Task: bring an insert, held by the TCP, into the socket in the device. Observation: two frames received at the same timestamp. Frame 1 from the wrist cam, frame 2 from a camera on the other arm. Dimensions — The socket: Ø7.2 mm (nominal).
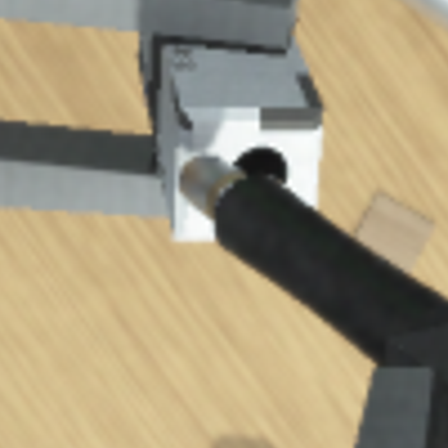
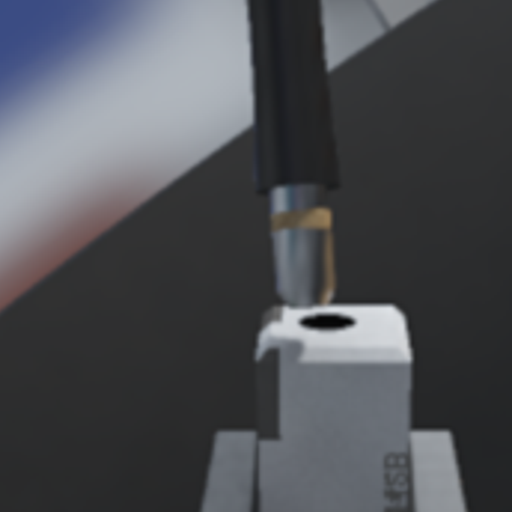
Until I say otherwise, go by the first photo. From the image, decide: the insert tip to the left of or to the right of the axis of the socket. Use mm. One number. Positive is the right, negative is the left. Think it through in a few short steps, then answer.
Leading end at (195, 173), socket at (259, 173)
Gap along the axis ≈ 4.5 mm
Pushed straight in, it lands at (191, 157)
Its miss has a component of 61.1 px to the left
Scale that way ≈ 8.42 px/mm
Offset = 61.1 / 8.42 = 7.3 mm
Answer: -7.3

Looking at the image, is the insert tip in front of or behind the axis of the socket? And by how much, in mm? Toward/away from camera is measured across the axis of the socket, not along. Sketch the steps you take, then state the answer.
The first photo: leading end at (195, 173), socket at (259, 173)
The second photo: leading end at (307, 308), socket at (327, 321)
Let g be the gap along the axis, d the offset away from the first photo's camera, and s the offset to the right in the first photo
s ≈ -7.3 mm
In the first photo it looks -2.2 mm out along the axis: 0.46 g + 0.89 d + 0.03 s = -2.2
In the second photo it looks 1.5 mm out along the axis: 0.94 g + 0.1 d + 0.31 s = 1.5
Solving: g = 4.5 mm, d = -4.5 mm
Answer: 4.5 mm in front
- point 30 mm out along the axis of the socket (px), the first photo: (299, 298)
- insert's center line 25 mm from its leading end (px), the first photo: (304, 253)
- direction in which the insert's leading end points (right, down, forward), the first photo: [-0.62, -0.41, 0.67]
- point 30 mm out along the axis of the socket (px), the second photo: (327, 73)
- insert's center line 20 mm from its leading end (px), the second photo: (294, 134)
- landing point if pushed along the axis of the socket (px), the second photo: (308, 345)
